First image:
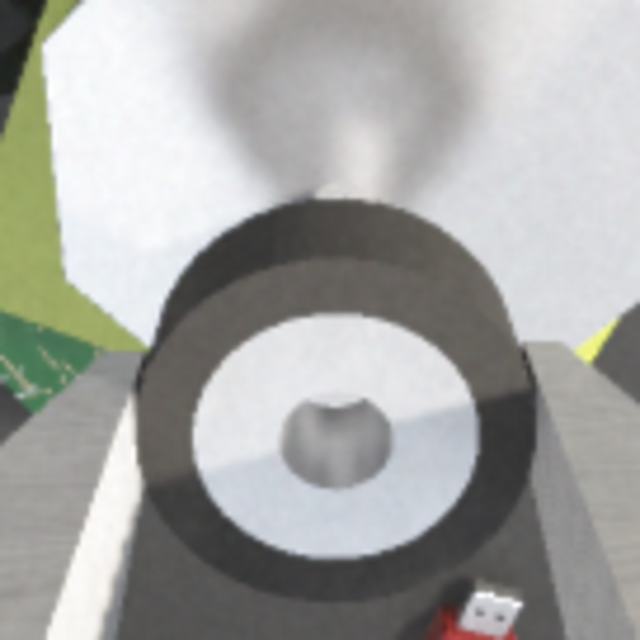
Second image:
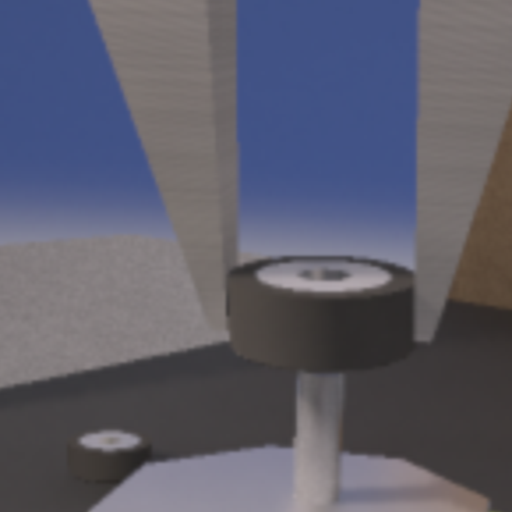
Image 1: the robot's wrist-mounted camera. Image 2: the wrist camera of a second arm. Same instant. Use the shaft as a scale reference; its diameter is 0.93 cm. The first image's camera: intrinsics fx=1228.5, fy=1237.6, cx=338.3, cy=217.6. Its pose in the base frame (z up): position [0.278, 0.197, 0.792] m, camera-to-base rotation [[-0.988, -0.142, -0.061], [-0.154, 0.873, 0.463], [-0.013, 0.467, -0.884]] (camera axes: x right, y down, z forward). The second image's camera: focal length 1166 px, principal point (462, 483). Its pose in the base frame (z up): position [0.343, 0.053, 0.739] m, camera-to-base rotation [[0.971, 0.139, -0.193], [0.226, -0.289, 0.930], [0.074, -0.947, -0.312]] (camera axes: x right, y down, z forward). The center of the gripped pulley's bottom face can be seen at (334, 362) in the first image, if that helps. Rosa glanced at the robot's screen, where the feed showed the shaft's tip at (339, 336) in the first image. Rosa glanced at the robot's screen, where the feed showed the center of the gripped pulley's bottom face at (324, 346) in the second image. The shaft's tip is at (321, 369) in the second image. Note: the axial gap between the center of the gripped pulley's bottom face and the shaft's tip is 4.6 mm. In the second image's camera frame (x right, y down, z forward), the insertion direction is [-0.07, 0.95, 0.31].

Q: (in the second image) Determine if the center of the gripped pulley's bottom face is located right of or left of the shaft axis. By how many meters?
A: 0.0004 m right
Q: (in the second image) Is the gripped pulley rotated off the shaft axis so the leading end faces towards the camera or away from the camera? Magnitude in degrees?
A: 4.2° away
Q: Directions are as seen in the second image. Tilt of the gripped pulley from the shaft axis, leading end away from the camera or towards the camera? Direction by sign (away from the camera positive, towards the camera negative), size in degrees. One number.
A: 4.2
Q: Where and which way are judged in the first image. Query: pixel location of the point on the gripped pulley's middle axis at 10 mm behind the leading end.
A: (335, 417)
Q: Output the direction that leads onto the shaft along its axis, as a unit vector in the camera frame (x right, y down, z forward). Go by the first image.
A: [0.01, -0.47, 0.88]
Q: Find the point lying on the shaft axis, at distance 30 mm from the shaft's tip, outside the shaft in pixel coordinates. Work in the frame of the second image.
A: (327, 213)
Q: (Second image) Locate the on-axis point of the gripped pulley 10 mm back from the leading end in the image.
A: (324, 295)
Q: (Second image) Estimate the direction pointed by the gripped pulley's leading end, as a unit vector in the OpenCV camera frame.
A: [-0.04, 0.92, 0.39]
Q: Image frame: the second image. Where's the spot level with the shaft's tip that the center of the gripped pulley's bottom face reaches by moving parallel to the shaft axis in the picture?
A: (323, 369)
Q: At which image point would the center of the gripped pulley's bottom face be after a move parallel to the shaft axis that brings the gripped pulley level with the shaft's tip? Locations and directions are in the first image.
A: (335, 336)
